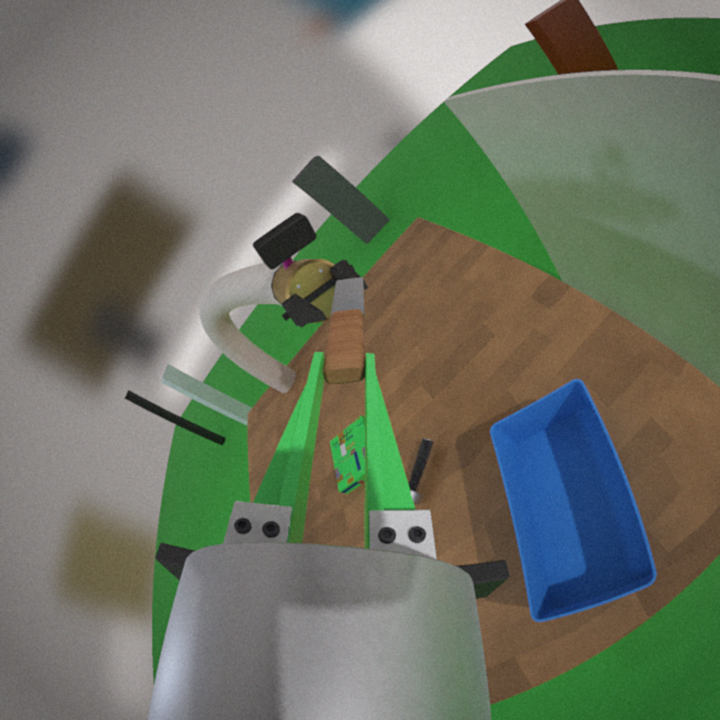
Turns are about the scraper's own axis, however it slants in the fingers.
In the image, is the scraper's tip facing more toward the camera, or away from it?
away
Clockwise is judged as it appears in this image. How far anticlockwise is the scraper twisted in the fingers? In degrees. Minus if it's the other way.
9.0
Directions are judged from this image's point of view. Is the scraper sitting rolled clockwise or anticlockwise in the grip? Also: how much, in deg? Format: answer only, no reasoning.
anticlockwise, 9.0°
